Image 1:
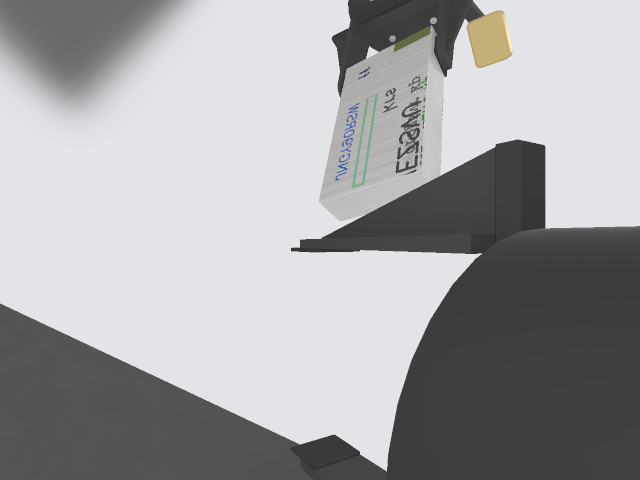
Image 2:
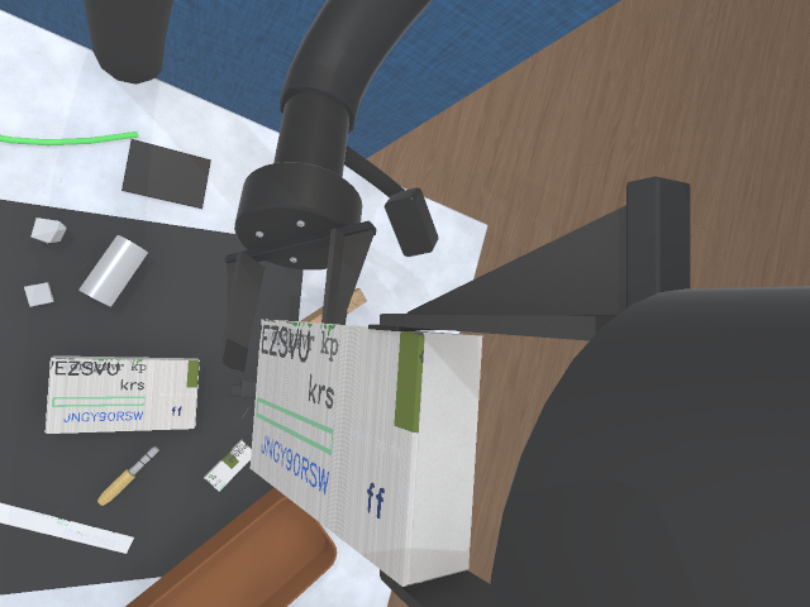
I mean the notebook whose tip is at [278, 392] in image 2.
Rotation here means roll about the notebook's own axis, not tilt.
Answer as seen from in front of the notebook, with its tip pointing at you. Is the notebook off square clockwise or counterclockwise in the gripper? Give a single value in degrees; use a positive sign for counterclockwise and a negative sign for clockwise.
+4

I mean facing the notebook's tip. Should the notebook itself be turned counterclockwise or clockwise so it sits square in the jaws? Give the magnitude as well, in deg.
Clockwise, 4°
